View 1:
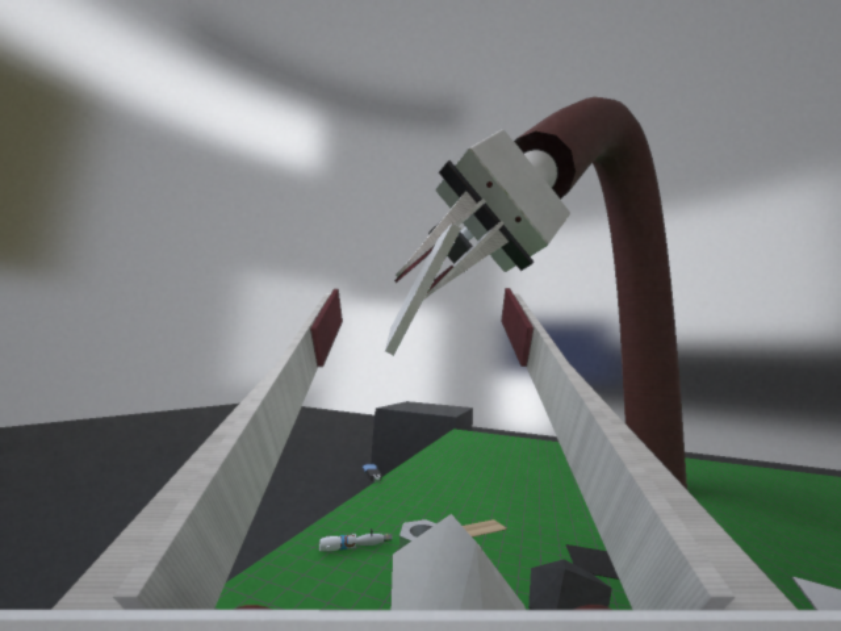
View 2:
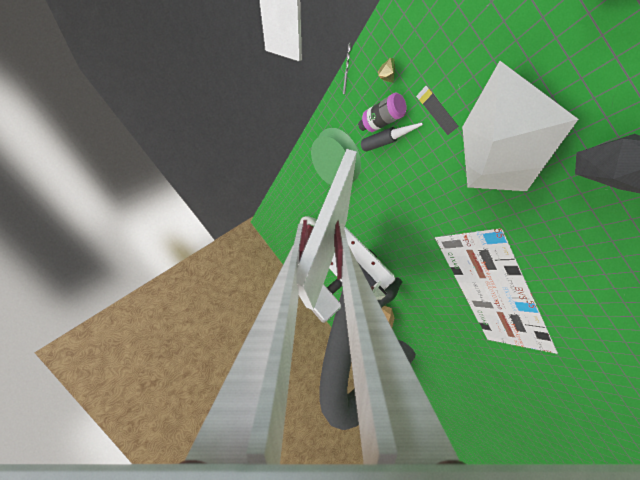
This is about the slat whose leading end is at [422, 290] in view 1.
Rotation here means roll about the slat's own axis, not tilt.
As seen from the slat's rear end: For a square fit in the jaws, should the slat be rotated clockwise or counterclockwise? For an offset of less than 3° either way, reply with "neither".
counterclockwise
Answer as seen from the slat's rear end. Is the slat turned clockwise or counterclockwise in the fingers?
clockwise
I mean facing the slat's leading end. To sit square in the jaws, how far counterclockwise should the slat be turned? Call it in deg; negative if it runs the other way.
-21
